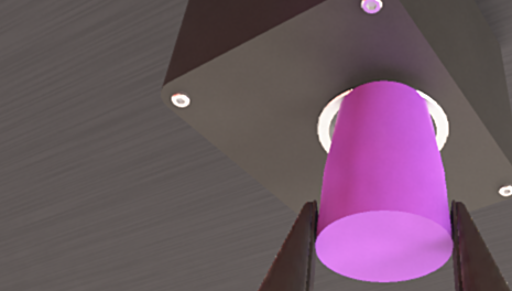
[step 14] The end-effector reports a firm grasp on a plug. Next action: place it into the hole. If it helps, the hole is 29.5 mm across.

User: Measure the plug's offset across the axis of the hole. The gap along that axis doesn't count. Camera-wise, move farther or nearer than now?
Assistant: Farther

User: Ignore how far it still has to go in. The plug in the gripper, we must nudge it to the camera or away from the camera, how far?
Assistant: Away from the camera, 9 mm.
